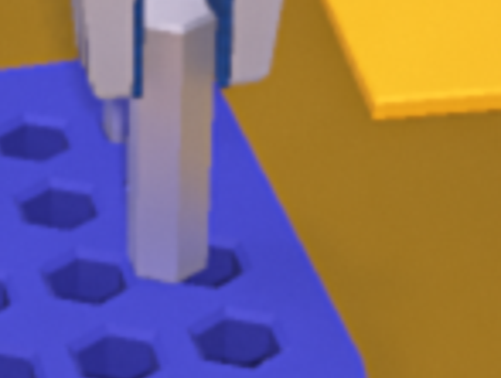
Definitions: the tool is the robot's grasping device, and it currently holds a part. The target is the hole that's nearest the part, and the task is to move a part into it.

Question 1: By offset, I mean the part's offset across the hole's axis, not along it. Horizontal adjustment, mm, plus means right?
3.9 mm

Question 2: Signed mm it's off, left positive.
3.9 mm

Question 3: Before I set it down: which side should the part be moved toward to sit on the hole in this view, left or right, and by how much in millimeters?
Right, 3.9 millimeters

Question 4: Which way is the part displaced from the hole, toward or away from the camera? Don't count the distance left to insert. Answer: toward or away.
toward

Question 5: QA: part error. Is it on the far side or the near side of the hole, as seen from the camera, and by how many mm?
Near side, 1.2 mm

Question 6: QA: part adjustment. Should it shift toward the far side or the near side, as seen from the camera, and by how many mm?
Far side, 1.2 mm
